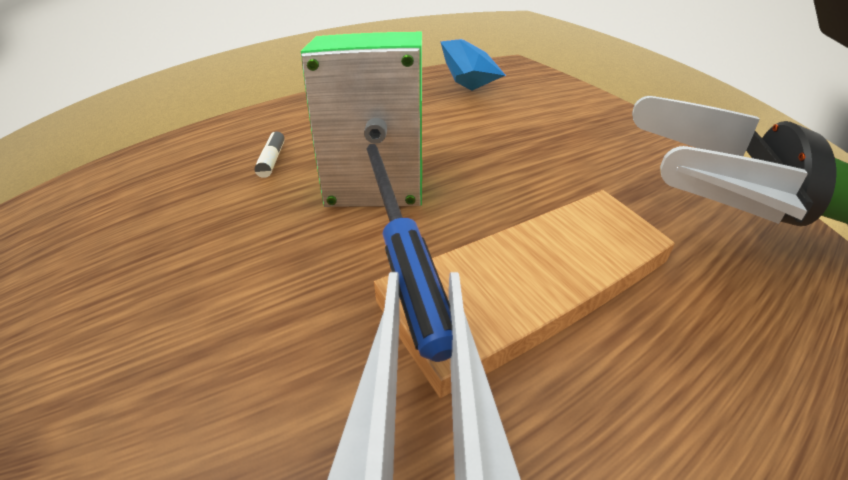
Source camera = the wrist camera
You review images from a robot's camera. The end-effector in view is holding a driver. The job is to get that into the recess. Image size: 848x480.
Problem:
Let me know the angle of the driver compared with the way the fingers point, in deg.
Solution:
19°
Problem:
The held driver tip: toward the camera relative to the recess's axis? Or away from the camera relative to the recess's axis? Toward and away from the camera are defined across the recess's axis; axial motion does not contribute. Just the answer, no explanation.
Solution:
Away
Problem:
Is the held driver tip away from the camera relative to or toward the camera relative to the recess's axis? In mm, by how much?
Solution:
Away, 3.5 mm
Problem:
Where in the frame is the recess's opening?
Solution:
(374, 134)
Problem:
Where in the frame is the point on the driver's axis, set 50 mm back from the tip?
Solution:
(395, 218)
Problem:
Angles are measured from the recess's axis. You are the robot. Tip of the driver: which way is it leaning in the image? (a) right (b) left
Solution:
b
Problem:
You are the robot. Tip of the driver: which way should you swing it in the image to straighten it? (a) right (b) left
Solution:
a
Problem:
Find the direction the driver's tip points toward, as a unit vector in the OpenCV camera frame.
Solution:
[-0.28, -0.71, 0.64]
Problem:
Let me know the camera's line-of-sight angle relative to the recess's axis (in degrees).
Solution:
27°
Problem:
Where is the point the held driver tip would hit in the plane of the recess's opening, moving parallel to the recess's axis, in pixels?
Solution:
(373, 140)
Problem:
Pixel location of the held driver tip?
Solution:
(371, 147)
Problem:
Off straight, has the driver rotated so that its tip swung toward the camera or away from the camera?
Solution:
Toward the camera
